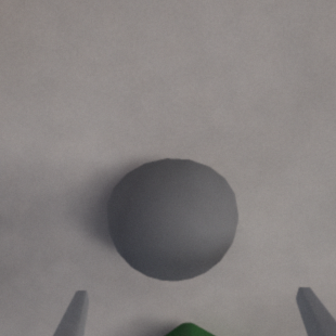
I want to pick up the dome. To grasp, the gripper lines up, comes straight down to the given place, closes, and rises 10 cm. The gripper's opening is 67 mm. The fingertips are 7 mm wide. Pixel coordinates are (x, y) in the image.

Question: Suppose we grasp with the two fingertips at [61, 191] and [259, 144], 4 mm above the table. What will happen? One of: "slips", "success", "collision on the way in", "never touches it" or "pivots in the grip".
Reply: slips
